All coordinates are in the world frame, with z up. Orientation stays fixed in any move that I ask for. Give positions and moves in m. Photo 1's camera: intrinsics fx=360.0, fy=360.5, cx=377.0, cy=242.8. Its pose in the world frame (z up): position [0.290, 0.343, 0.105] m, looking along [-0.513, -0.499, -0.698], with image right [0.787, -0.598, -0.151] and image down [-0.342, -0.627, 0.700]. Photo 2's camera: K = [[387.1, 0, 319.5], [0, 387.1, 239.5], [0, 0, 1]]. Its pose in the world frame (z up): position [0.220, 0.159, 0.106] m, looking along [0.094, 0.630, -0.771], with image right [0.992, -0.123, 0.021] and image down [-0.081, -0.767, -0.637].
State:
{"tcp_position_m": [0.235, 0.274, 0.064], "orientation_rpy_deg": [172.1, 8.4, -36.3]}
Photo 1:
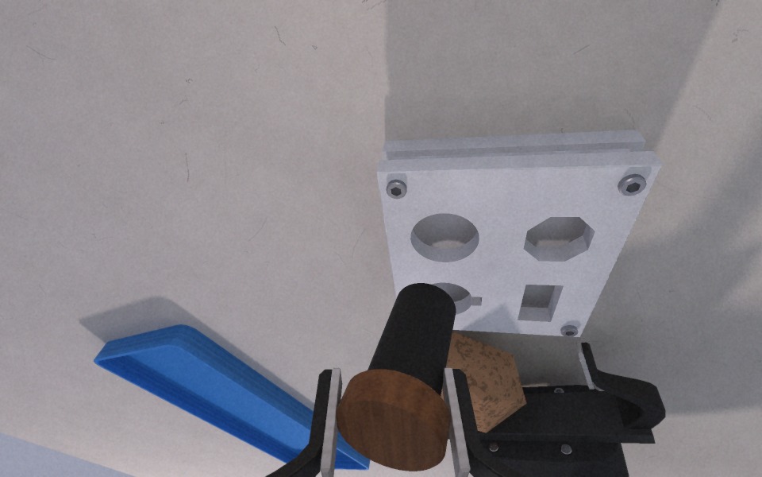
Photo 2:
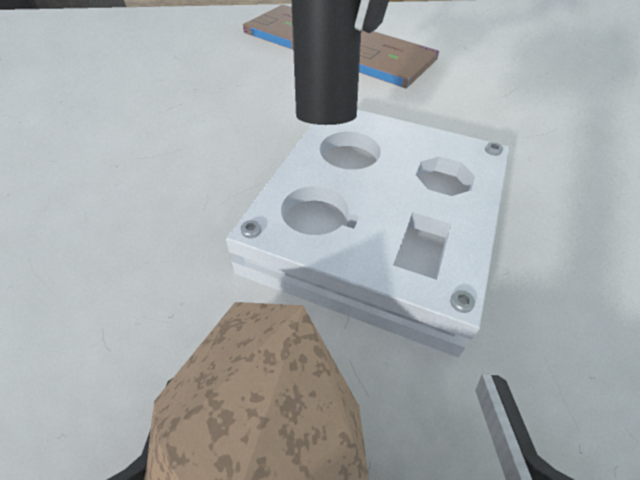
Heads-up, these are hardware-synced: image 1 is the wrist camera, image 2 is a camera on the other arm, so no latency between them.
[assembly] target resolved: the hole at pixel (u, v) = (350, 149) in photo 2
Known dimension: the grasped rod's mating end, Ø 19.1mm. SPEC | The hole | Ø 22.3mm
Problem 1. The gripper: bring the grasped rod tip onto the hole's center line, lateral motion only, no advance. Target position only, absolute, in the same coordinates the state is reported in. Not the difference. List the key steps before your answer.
Now at [0.235, 0.274, 0.064]
Move by [0.010, 0.007, 0.000]
x: 0.235 + 0.010 = 0.245
y: 0.274 + 0.007 = 0.281
z: 0.064 + 0.000 = 0.064
=> [0.245, 0.281, 0.064]

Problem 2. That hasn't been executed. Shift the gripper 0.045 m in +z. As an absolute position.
[0.235, 0.274, 0.109]

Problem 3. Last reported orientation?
[172.1, 8.4, -36.3]
